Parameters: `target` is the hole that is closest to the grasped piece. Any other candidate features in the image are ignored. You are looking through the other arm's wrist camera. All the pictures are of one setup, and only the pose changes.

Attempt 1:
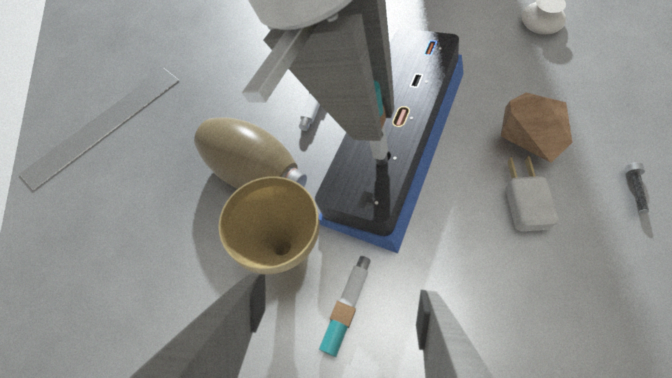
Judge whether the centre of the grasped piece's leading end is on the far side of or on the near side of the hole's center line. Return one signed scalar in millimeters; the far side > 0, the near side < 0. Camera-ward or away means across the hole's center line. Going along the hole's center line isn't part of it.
-4
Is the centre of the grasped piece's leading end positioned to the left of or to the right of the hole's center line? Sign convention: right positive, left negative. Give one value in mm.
-2
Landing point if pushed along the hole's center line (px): [382, 161]
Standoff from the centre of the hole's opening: 1 mm

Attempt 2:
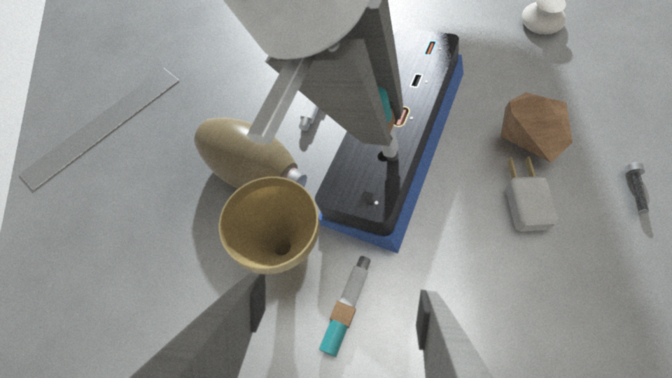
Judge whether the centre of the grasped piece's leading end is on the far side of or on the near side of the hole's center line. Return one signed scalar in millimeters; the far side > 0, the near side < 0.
-3
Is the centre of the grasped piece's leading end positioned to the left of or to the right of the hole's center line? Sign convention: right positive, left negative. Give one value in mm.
+5
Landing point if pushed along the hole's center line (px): [392, 157]
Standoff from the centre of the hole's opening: 1 mm

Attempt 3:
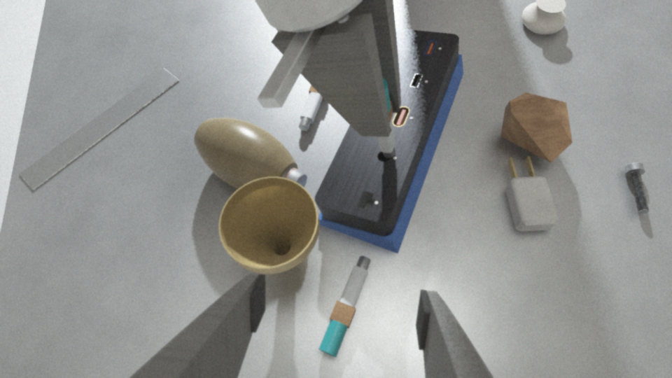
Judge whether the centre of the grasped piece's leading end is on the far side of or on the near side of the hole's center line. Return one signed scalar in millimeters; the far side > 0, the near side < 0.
+1
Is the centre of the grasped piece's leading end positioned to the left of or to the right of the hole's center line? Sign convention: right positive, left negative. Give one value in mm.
+4
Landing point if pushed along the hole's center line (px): [389, 153]
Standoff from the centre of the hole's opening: 0 mm

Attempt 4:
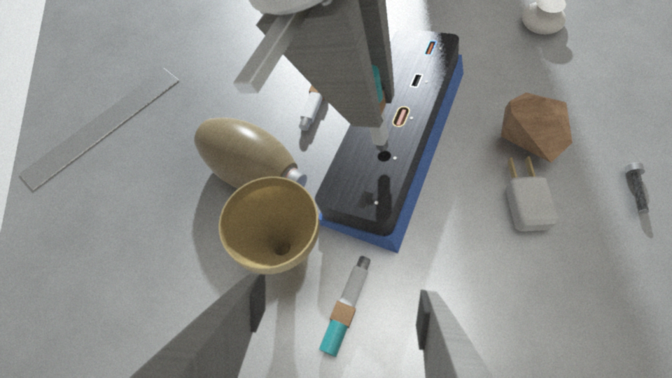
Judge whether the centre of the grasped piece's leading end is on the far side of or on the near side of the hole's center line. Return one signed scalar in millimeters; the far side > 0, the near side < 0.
0
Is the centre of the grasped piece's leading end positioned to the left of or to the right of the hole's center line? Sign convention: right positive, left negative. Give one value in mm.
0
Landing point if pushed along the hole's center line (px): [384, 156]
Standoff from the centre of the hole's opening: 11 mm

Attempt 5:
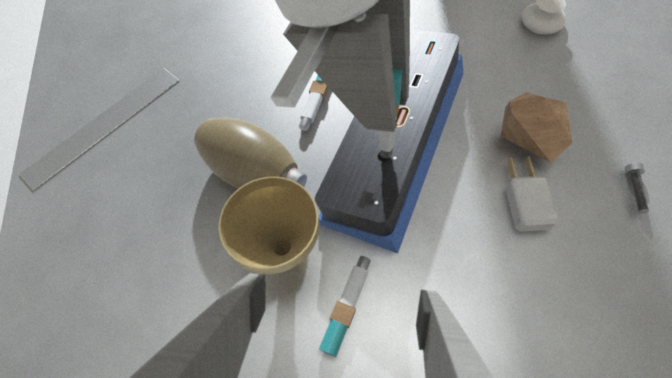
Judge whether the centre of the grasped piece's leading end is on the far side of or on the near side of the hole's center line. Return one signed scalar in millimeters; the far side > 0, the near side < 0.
-1
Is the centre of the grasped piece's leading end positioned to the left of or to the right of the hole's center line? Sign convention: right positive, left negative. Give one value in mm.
+2
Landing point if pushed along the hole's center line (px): [386, 156]
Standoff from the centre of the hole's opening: 3 mm

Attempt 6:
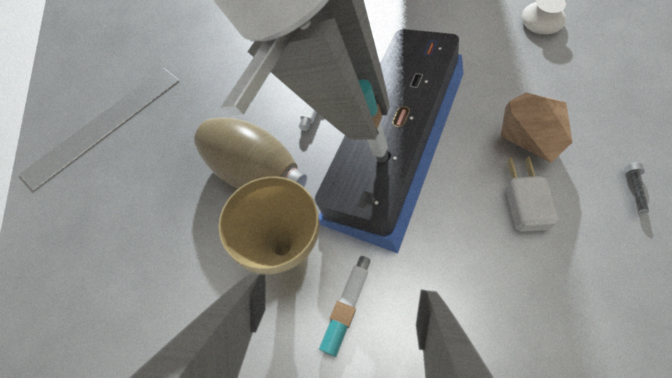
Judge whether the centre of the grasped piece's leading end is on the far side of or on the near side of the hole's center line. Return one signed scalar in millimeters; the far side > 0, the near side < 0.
-2
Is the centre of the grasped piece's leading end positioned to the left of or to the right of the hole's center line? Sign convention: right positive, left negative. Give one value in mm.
-1
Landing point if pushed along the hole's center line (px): [382, 158]
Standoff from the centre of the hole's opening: 1 mm

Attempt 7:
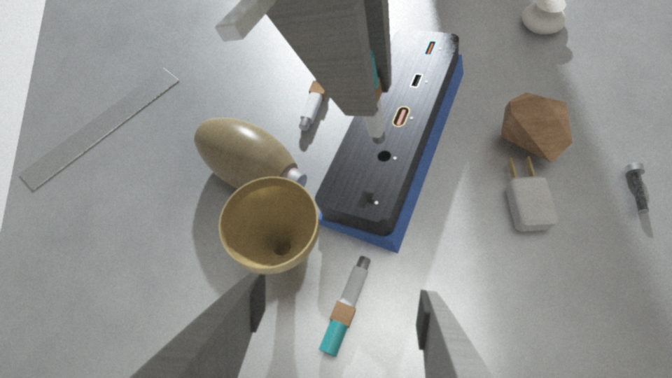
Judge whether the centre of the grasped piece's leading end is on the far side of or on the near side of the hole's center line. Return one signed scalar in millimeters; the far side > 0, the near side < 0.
-5
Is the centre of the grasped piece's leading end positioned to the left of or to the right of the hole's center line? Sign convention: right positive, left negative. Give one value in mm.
-1
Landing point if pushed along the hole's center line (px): [383, 162]
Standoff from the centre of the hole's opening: 26 mm

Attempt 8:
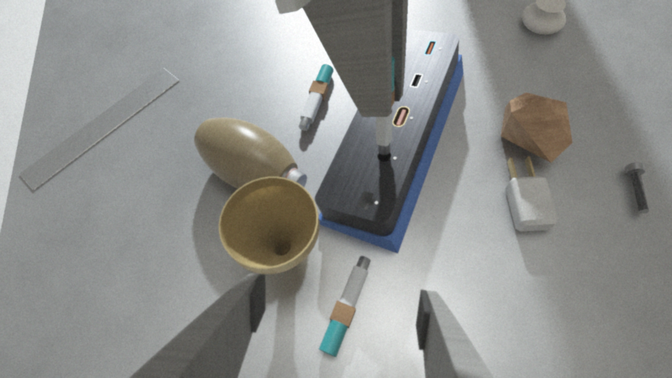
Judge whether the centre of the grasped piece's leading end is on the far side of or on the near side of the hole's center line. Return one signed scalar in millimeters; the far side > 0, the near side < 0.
+1
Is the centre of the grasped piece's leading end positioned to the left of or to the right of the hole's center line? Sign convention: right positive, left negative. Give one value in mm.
+1
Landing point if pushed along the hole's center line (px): [384, 154]
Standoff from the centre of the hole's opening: 3 mm
